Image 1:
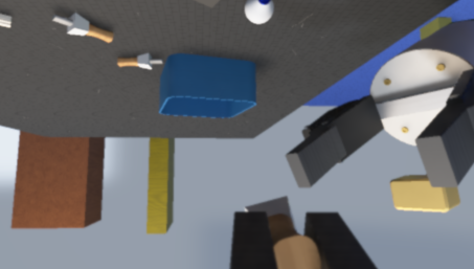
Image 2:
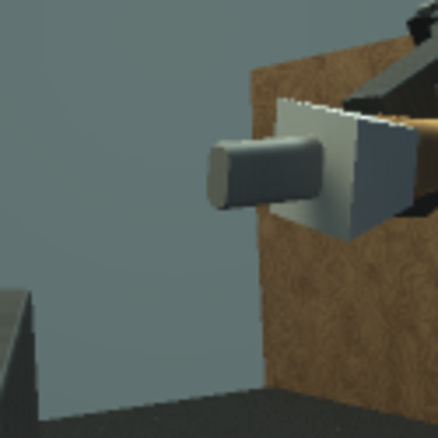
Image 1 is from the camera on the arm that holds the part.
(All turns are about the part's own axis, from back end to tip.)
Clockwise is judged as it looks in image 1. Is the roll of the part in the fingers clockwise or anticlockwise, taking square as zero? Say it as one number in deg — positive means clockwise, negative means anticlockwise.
-15
